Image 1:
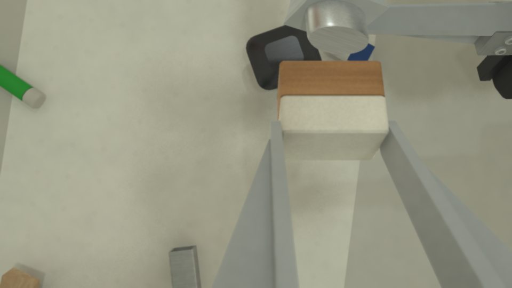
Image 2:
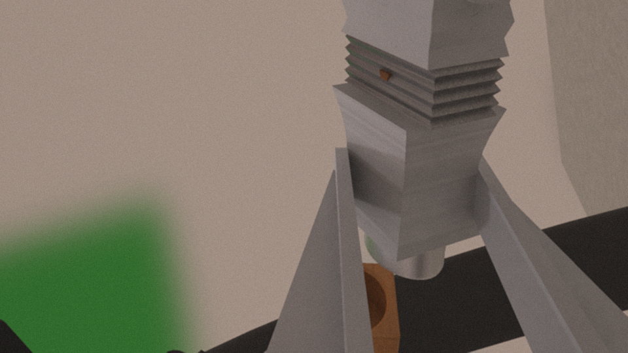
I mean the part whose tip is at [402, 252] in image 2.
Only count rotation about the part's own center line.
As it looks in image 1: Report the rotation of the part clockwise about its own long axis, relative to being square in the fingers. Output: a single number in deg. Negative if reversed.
26.8
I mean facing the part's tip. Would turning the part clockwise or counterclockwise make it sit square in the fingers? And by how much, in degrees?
counterclockwise, 26.8°
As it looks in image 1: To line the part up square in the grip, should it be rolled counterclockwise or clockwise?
counterclockwise
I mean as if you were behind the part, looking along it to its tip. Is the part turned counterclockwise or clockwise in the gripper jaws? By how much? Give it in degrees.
counterclockwise, 26.8°
